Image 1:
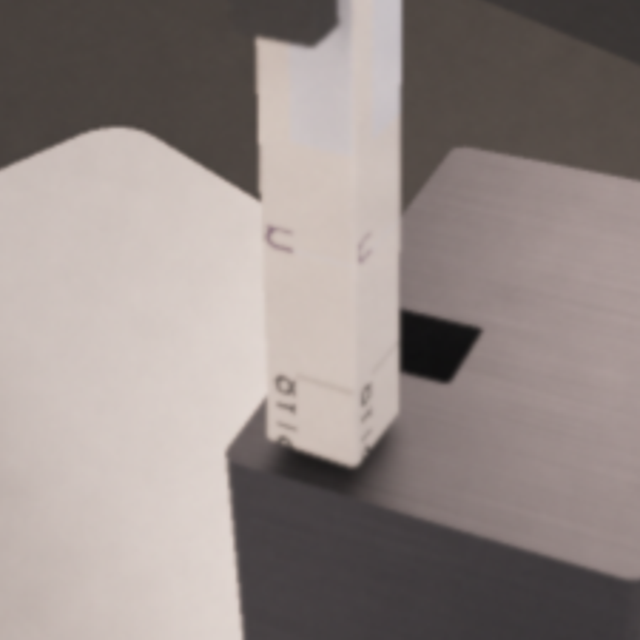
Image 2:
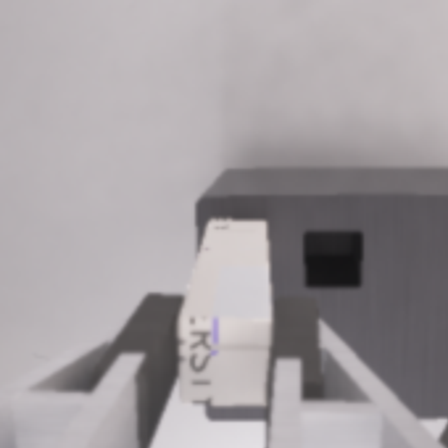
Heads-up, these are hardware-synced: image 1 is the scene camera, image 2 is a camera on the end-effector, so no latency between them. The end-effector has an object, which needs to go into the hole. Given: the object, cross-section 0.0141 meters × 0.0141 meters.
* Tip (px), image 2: (237, 248)
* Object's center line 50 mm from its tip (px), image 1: (330, 112)
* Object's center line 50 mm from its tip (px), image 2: (231, 304)
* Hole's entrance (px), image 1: (421, 344)
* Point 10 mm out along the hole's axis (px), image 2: (335, 268)

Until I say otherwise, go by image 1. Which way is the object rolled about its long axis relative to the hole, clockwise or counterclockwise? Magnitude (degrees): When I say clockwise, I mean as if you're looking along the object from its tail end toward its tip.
Clockwise, 2°

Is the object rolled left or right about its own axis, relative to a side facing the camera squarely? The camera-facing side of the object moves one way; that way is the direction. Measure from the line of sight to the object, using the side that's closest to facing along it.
Left

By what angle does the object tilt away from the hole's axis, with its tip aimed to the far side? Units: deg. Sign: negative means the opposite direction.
-2

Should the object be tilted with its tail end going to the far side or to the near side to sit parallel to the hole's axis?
Near side
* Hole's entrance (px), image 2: (333, 259)
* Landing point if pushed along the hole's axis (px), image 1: (333, 436)
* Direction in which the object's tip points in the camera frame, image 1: [0.02, 0.91, 0.41]
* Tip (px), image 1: (333, 425)
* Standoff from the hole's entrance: 1.9 mm
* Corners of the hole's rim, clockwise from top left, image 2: (303, 230), (363, 230), (362, 288), (303, 288)
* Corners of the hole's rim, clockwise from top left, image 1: (395, 306), (485, 328), (449, 386), (356, 361)

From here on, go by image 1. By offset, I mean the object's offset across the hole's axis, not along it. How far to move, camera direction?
20.3 mm away from the camera.

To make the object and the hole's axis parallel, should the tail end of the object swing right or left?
Left
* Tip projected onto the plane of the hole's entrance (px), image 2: (237, 246)

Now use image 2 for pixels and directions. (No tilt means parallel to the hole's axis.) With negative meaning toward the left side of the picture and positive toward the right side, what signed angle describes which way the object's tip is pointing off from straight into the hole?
-3°

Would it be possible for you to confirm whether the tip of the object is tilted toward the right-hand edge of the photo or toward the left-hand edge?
It is tilted toward the left-hand edge.
